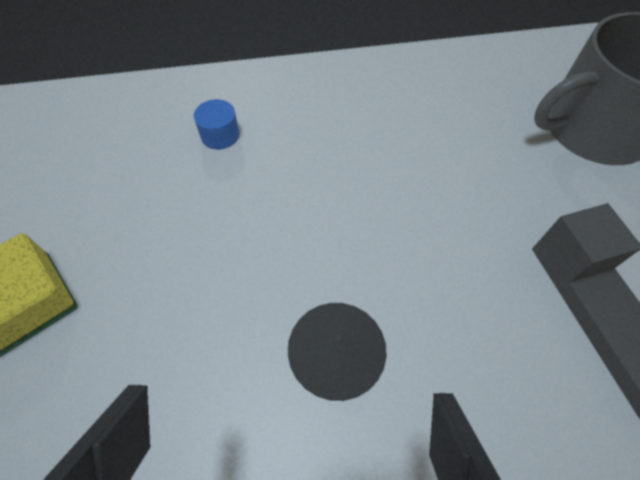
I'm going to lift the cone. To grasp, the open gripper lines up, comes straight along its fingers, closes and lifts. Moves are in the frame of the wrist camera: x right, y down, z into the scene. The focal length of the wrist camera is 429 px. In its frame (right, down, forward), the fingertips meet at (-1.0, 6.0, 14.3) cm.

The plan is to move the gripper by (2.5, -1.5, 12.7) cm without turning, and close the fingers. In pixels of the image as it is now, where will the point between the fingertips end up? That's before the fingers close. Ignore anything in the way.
(343, 311)

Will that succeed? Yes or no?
No

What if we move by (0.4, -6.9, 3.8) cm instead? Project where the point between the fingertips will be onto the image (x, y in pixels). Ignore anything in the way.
(305, 218)

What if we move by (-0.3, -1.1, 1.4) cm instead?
(284, 374)

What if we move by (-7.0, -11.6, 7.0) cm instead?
(159, 126)

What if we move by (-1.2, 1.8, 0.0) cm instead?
(253, 474)

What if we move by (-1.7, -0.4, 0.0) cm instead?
(238, 406)

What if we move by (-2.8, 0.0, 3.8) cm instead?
(230, 382)
